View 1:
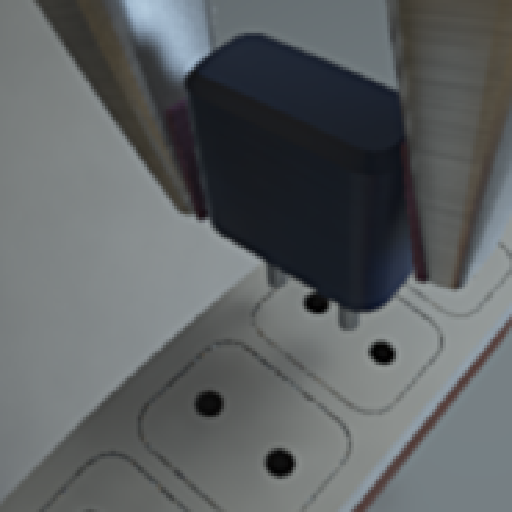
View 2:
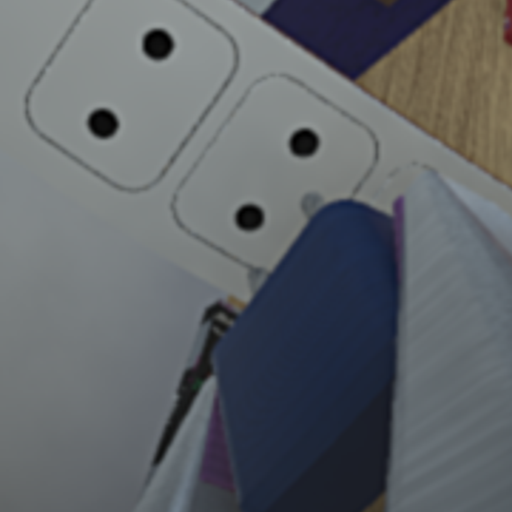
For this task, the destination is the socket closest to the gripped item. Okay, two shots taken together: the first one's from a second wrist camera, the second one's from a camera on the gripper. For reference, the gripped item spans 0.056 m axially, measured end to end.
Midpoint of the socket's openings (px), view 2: (276,181)
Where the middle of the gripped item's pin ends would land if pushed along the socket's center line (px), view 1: (308,323)
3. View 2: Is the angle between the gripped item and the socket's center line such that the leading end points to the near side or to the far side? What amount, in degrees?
Near side, 8.6 degrees
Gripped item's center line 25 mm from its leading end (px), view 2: (314,317)
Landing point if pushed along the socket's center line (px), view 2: (278,223)
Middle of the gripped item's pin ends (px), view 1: (312,302)
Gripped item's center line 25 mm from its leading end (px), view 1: (308,222)
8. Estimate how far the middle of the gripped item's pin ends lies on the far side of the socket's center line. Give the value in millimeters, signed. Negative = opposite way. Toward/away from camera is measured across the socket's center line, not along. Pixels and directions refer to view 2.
8.7
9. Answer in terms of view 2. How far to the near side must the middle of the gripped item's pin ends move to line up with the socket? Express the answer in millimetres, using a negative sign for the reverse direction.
8.7
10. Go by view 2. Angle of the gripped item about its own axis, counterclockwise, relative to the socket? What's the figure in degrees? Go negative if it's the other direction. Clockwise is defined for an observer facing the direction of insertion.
3.7
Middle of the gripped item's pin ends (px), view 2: (284,238)
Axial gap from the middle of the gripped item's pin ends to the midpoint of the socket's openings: 7.8 mm
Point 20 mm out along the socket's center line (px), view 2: (293,218)
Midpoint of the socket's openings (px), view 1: (349,327)
